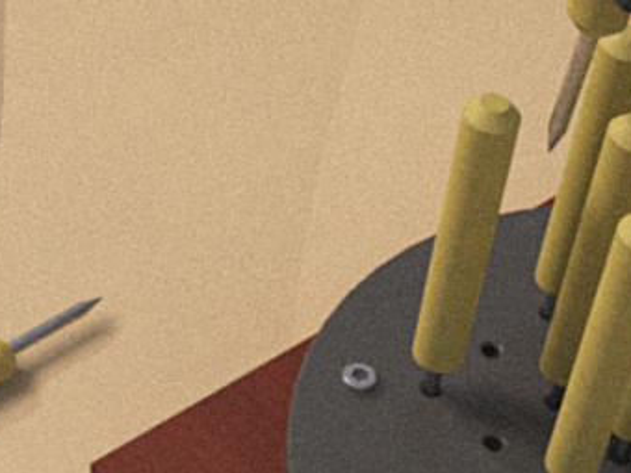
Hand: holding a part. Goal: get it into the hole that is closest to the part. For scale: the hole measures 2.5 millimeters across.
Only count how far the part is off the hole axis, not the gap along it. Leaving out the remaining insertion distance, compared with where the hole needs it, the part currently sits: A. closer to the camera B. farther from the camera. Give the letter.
B

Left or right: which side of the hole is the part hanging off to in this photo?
left

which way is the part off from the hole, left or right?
left

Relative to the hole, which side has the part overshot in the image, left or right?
Left

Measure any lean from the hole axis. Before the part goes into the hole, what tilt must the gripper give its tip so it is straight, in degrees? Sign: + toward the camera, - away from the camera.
-3°

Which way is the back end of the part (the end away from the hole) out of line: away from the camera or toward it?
Away from the camera

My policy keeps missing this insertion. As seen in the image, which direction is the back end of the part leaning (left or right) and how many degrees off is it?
Right, 4 degrees

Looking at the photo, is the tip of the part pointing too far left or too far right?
It's pointing too far left.
